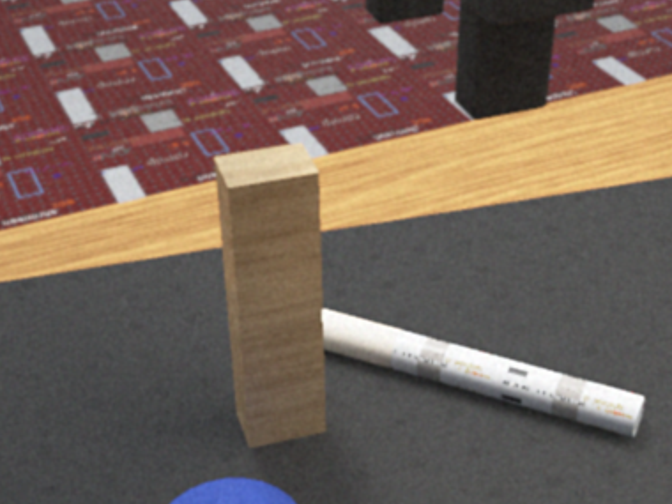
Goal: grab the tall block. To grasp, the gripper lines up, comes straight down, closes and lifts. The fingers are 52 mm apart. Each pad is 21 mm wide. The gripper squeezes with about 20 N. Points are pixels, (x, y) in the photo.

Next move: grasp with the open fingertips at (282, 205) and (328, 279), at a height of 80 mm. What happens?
It's held firmly, and lifts cleanly.
